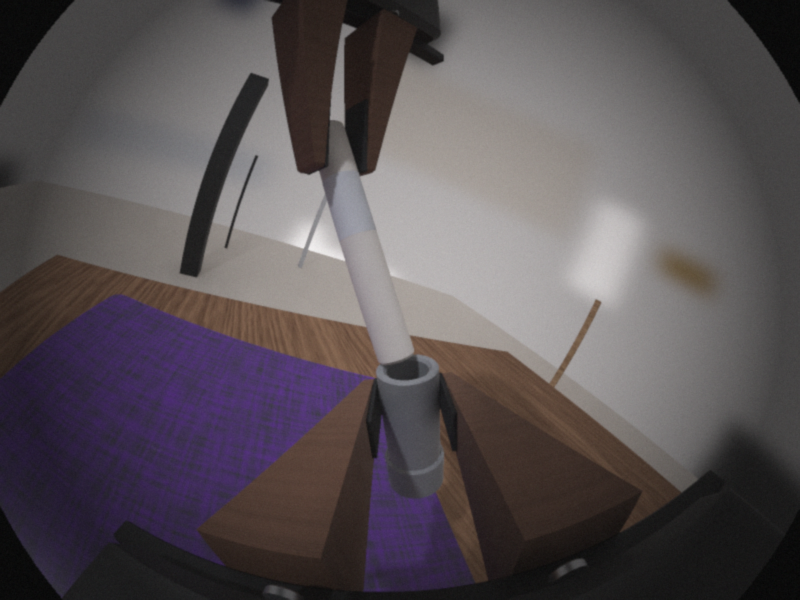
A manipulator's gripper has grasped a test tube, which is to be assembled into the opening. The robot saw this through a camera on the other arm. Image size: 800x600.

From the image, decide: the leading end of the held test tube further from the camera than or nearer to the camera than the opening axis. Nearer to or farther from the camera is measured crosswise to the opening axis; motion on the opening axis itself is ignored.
Further

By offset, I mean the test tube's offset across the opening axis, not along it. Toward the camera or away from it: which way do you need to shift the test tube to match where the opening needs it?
Toward

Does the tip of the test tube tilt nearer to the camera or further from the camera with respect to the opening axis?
Nearer

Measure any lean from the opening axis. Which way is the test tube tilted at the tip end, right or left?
Right
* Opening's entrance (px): [407, 367]
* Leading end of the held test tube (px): [397, 358]
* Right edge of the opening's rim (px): [428, 365]
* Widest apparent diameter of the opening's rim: 43 px
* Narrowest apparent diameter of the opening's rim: 20 px
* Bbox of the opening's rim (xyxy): [386, 357, 428, 378]
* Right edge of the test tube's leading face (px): [413, 353]
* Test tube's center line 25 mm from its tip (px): [374, 290]
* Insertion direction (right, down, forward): [0.08, 0.96, 0.28]
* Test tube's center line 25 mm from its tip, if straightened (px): [390, 288]
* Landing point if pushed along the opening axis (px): [397, 362]
